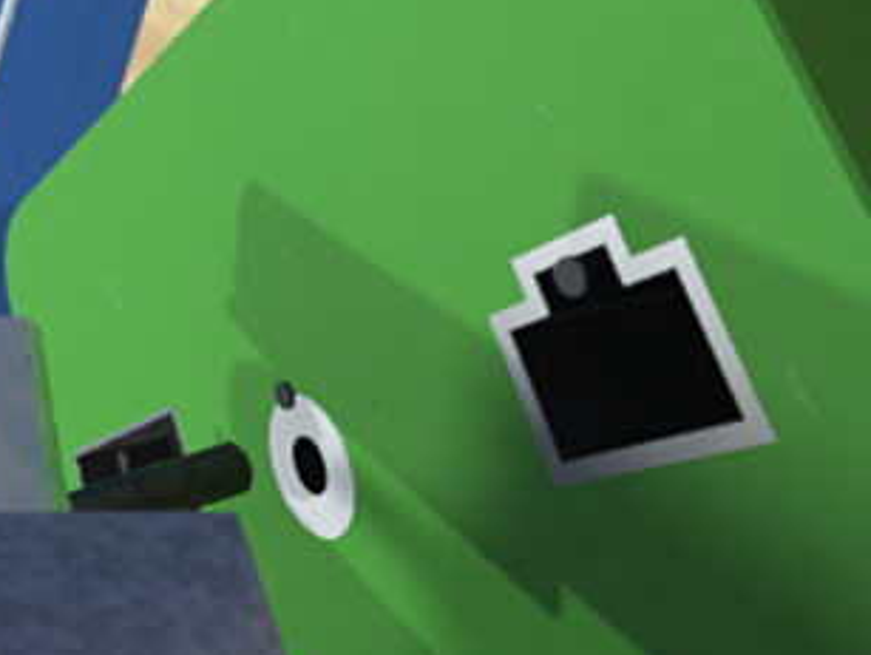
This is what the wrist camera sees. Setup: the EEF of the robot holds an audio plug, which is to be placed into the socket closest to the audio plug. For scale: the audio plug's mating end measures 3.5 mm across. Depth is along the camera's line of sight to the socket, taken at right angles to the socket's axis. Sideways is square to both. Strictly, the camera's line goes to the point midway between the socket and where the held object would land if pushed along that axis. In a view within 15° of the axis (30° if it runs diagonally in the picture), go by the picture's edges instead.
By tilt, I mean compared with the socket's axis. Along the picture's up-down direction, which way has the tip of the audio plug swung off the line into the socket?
Upward
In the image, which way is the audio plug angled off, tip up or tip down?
Tip up
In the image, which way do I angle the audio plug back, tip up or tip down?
Tip down
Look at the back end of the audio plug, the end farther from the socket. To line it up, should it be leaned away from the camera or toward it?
Toward it
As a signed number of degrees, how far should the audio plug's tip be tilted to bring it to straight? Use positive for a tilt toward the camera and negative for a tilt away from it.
-3°
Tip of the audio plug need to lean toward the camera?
No
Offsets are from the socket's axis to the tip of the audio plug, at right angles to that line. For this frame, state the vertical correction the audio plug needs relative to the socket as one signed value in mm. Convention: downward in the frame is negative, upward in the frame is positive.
-1.0 mm
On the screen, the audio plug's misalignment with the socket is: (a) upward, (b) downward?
(a) upward
